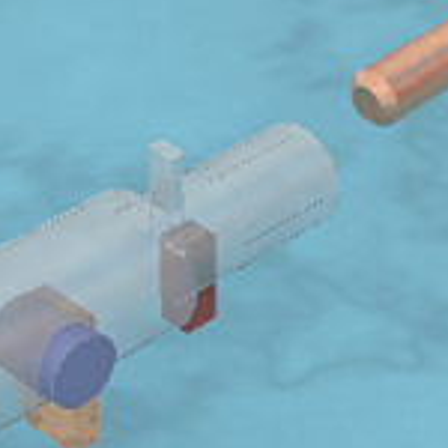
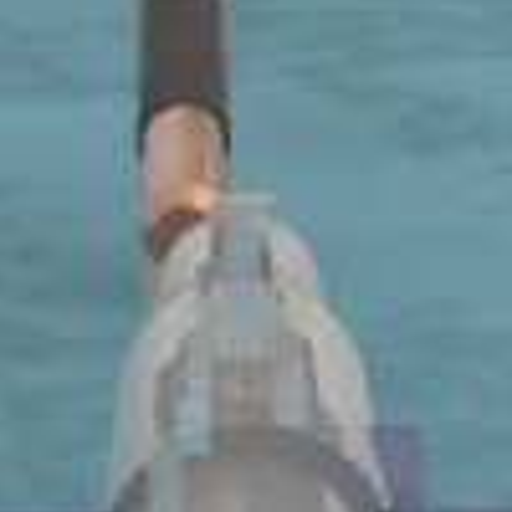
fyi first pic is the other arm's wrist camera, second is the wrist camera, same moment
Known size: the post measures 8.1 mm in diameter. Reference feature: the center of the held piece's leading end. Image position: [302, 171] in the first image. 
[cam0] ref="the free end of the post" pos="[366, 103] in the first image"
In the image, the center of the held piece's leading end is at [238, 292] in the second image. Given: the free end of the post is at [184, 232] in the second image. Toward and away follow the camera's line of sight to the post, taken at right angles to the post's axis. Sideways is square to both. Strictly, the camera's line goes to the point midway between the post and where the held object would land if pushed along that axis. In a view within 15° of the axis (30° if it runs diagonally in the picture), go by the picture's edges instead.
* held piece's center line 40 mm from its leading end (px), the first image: [44, 313]
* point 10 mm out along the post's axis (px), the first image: [312, 136]
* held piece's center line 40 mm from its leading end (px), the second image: [245, 473]
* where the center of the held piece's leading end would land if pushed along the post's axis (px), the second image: [234, 230]
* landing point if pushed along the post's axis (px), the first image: [391, 116]
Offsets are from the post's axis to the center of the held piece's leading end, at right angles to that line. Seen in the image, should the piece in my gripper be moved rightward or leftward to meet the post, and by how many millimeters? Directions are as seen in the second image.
Leftward, 4.4 mm
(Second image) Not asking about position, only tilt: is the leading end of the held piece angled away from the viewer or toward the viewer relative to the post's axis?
away
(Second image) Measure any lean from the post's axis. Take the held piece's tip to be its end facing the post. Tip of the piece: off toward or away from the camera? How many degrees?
Away, 2°
